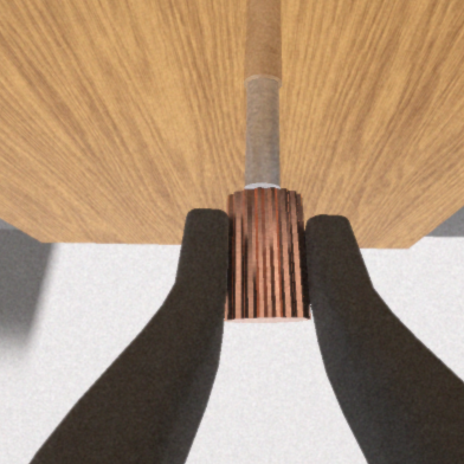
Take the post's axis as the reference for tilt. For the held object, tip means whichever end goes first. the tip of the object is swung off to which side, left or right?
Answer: left
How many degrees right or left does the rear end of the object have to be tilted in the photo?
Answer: 2.0° left.
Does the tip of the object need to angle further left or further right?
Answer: Further right
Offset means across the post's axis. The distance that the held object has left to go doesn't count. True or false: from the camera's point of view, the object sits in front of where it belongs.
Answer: True
